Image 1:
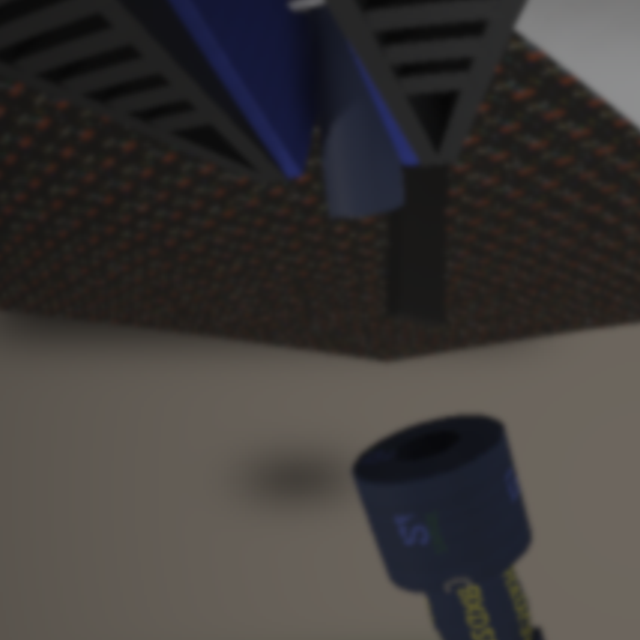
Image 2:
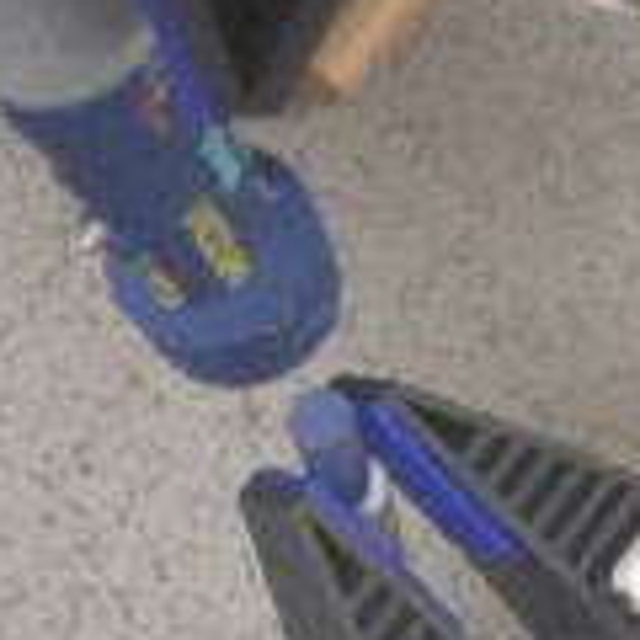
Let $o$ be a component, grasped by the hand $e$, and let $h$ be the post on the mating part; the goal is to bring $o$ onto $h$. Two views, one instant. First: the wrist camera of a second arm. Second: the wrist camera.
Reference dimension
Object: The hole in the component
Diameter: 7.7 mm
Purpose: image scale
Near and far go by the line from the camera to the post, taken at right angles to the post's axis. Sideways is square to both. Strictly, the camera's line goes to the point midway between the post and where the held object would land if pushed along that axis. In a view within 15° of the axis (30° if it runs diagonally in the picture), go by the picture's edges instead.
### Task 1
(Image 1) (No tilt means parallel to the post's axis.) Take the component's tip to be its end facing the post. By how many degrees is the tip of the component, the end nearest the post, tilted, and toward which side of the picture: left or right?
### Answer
6° to the left
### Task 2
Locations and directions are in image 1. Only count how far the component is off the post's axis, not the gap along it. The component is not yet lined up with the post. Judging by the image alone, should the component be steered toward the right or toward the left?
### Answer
Toward the left
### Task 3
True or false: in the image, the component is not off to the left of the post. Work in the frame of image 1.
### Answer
True
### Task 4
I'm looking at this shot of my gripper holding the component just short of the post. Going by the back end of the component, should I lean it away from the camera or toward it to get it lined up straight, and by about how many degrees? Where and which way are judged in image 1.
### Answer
Away from the camera, 10°
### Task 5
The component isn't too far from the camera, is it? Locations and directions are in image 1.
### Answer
Yes, it is.
